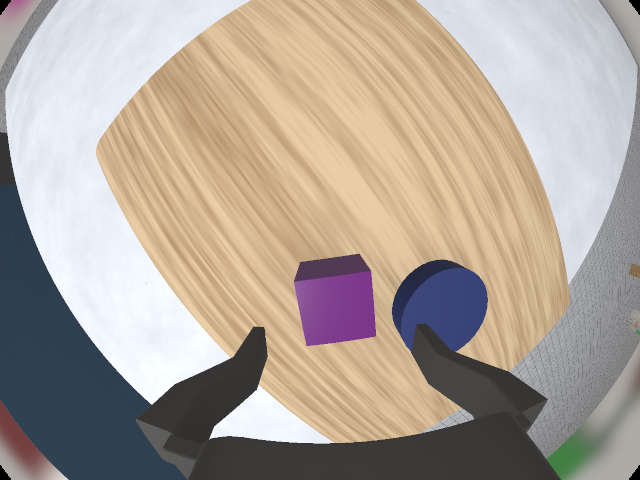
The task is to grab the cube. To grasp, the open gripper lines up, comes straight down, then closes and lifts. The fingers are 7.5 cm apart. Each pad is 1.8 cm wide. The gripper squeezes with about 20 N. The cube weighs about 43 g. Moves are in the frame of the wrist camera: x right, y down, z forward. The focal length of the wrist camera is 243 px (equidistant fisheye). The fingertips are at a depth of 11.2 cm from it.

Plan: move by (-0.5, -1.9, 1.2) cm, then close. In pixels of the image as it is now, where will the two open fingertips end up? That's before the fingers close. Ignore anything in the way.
(260, 300) and (400, 299)

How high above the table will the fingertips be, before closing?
2.6 cm

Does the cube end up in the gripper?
Yes.

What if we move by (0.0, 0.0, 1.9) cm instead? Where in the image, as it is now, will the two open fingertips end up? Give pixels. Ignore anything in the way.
(273, 329) and (402, 327)

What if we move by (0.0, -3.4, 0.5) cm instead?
(265, 275) and (414, 273)

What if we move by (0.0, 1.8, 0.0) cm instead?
(268, 372) and (410, 368)

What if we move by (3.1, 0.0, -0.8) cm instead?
(328, 351) and (469, 337)

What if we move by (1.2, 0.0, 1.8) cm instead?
(294, 330) and (421, 326)
